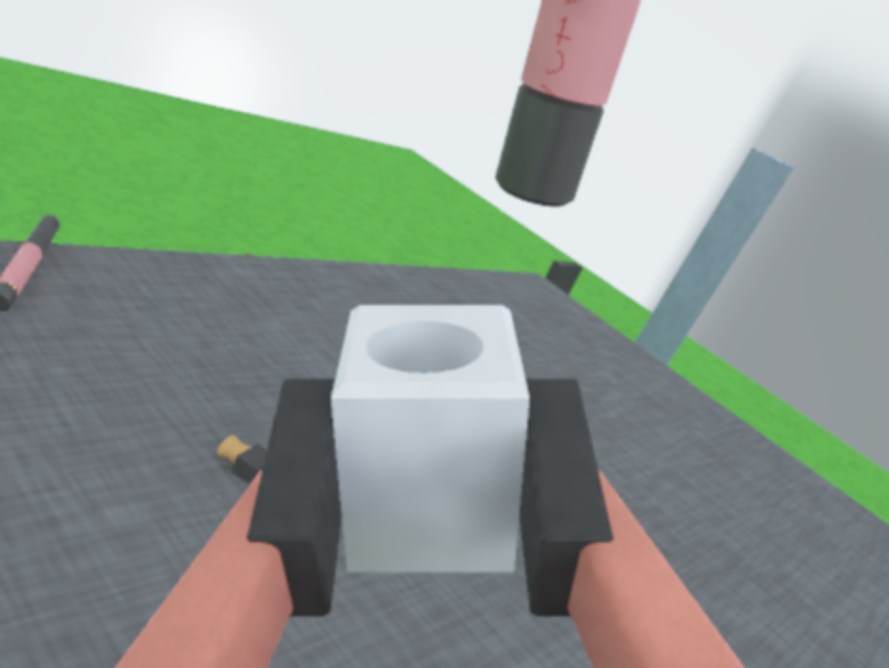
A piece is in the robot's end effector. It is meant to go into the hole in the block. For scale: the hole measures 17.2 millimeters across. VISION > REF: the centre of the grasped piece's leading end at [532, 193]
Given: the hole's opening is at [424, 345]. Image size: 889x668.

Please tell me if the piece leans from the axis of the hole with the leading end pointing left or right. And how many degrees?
Left, 13°
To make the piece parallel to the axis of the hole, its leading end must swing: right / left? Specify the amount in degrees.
Right, 13°
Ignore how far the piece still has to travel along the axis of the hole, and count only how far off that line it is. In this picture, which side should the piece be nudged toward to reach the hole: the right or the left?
It should be nudged toward the left.
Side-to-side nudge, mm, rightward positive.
-15.3 mm
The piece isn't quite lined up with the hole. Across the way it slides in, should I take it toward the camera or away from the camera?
toward
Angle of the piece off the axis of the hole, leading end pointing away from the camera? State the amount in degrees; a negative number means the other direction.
2
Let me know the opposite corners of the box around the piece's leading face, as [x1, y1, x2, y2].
[498, 180, 566, 207]
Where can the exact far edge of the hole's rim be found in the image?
[428, 320]
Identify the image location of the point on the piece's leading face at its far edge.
[531, 183]
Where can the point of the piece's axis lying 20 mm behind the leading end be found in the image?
[575, 52]
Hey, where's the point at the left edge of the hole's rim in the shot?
[365, 343]
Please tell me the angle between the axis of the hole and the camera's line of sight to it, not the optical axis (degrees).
64°
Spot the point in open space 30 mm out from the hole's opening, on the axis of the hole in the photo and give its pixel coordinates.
[423, 119]
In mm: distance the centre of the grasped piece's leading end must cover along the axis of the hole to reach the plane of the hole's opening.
15.7 mm
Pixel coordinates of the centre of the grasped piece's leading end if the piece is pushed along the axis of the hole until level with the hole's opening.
[525, 289]
